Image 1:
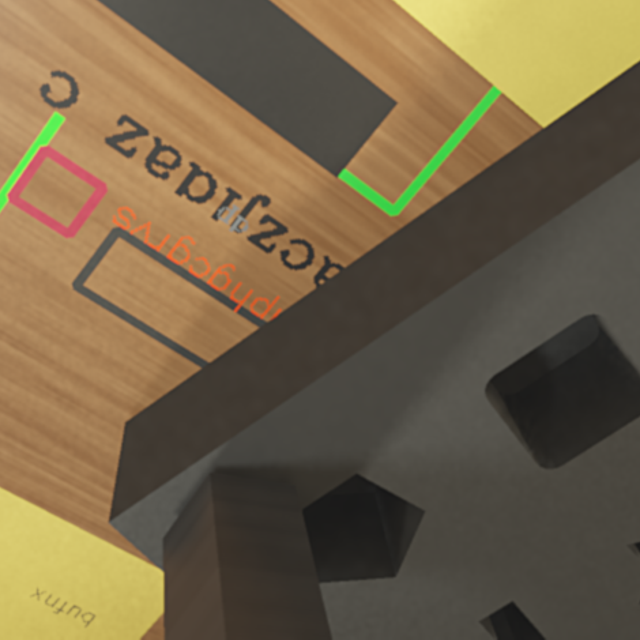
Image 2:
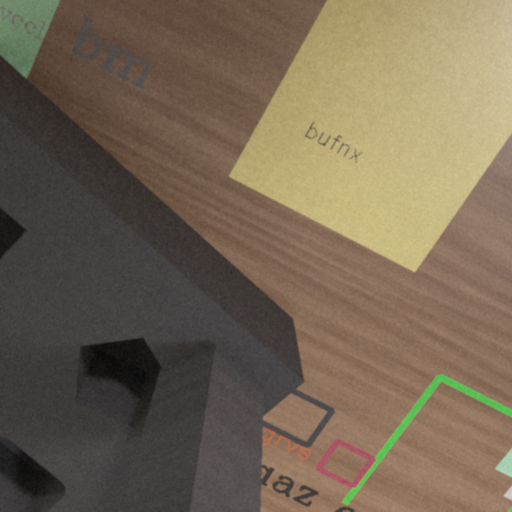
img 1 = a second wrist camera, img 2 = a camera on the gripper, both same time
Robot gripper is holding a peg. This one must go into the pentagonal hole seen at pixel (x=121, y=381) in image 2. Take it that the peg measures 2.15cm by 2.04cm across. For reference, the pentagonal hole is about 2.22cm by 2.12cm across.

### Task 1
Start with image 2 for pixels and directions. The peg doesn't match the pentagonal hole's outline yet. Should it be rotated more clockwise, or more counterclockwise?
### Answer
It should be rotated more clockwise.

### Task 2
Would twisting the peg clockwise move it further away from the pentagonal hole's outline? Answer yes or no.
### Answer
No

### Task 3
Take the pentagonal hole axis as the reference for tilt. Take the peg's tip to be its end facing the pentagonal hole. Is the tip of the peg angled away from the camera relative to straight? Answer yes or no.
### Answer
no

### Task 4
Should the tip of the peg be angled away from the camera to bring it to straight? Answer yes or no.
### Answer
yes

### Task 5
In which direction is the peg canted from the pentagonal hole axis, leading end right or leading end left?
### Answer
Right
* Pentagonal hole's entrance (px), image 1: [355, 534]
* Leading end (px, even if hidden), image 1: [237, 525]
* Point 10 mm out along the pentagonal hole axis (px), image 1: [364, 579]
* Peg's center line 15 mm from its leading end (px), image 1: [246, 593]
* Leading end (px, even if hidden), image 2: [210, 389]
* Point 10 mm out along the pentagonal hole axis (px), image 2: [113, 409]
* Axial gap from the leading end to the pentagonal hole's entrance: 0.8 mm
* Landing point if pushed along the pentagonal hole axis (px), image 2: [210, 387]
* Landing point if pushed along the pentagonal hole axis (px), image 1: [237, 521]
